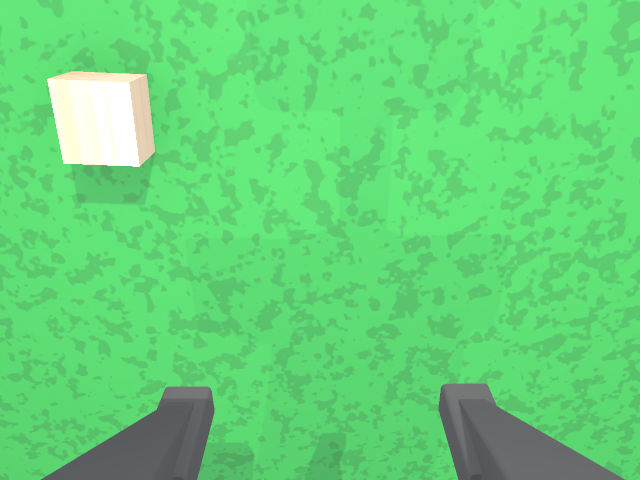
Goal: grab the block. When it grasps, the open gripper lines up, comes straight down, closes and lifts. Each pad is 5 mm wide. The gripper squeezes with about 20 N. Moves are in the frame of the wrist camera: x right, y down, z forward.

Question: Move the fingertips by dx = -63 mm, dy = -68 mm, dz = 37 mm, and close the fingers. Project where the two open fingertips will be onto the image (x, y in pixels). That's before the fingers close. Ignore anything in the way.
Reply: (17, 113) and (182, 111)

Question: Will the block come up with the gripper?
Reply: Yes
